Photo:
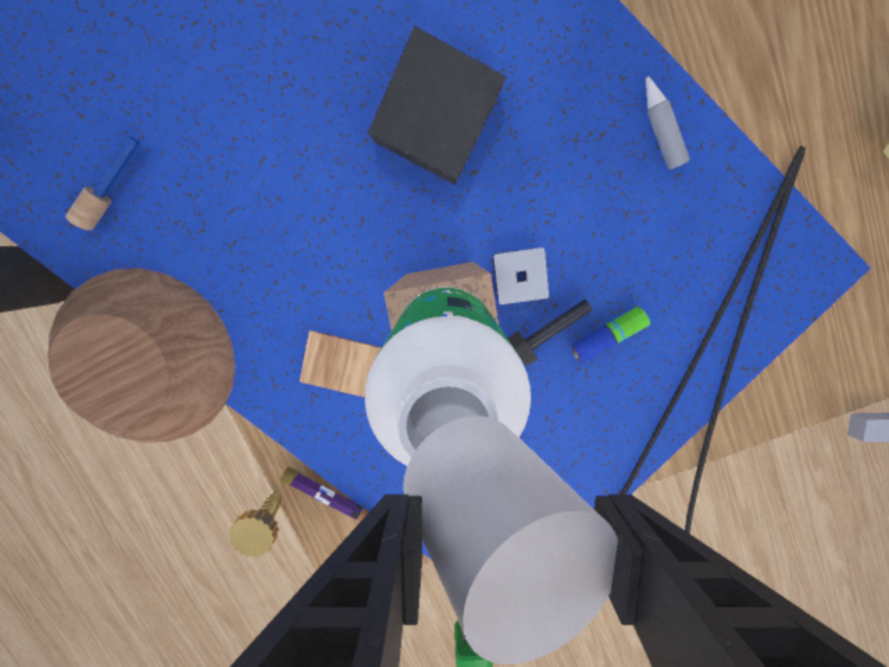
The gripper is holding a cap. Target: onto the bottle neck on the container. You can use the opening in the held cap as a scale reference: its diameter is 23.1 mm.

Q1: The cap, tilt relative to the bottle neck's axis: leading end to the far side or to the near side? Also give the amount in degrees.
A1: Near side, 6 deg
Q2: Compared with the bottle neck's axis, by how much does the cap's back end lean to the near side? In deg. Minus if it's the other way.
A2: -6
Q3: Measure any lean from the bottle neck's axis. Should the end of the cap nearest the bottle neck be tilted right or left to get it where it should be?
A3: right
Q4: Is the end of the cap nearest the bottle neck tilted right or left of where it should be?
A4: left
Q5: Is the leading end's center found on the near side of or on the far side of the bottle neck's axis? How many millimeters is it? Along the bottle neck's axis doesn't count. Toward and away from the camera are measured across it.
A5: Far side, 8.0 mm
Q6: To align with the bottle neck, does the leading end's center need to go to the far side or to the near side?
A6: Near side
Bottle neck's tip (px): [448, 426]
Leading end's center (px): [464, 473]
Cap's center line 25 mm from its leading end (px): [528, 564]
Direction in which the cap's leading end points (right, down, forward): [-0.35, -0.27, 0.90]
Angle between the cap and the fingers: 21 deg
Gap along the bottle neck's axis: 5.6 mm
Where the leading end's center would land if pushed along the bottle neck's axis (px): [463, 460]
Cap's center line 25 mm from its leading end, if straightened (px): [472, 560]
